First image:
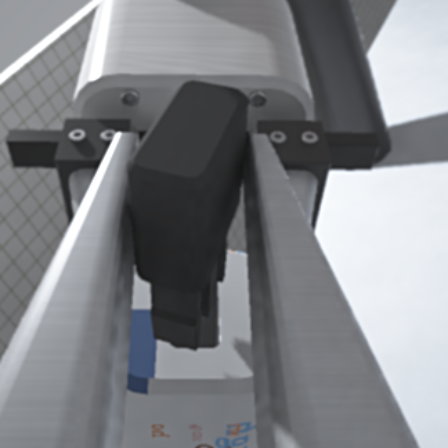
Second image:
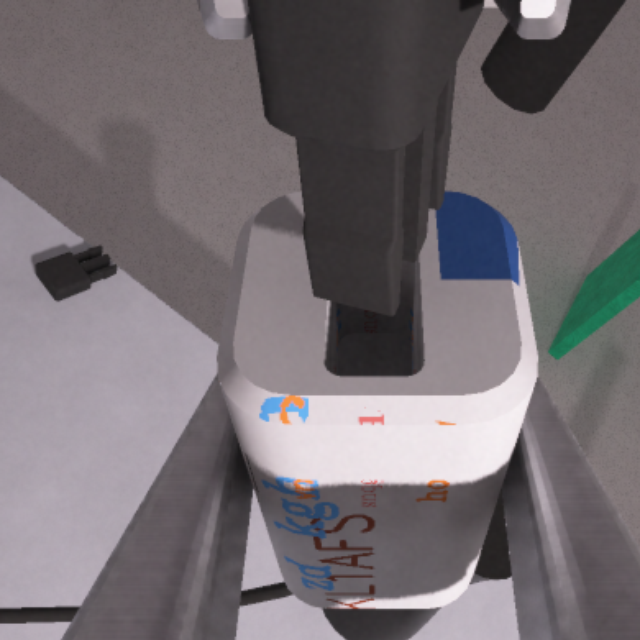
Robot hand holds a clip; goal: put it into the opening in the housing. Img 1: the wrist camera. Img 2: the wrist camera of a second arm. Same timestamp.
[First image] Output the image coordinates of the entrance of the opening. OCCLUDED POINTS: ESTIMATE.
x=194, y=300

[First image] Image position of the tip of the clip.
x=190, y=305

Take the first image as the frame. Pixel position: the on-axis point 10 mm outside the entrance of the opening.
x=195, y=264

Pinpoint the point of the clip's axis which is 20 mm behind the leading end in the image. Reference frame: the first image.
x=191, y=223

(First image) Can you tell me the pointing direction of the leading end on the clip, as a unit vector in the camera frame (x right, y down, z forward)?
[-0.02, 0.76, 0.65]

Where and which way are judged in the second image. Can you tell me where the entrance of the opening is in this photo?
x=374, y=293

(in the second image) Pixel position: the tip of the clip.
x=382, y=244

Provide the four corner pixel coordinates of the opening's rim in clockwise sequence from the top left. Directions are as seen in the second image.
x=331, y=224, x=417, y=224, x=425, y=376, x=322, y=376

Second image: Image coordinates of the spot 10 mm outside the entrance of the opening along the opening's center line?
x=374, y=209

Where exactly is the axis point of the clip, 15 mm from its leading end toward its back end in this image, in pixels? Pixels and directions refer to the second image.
x=383, y=93

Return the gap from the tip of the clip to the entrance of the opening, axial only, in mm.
3.1

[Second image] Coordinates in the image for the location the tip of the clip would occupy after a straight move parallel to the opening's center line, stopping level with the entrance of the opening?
x=381, y=269

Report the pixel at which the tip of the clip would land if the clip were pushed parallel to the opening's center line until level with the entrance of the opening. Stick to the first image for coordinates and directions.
x=190, y=316

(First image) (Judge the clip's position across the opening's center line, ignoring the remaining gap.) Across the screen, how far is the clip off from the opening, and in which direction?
0.7 mm to the left

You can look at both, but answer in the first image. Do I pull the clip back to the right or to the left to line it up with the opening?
right

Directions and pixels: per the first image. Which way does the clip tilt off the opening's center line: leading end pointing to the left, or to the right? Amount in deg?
0°

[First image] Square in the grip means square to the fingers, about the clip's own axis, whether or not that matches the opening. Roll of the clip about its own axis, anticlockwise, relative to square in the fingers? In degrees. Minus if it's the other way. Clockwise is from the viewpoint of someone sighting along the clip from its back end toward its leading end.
-19

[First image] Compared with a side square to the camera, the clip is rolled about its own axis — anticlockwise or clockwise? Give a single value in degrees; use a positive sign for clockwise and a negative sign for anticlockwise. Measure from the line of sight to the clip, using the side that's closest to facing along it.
19

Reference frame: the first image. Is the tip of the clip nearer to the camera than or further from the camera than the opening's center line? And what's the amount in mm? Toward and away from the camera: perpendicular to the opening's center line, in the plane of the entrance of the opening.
3.3 mm nearer

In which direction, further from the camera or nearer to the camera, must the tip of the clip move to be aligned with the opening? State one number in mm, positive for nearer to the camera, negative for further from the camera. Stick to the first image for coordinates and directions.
-3.3

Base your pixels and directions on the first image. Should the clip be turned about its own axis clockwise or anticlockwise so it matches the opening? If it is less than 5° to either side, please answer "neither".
anticlockwise

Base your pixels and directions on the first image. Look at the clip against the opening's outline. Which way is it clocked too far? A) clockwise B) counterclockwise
A
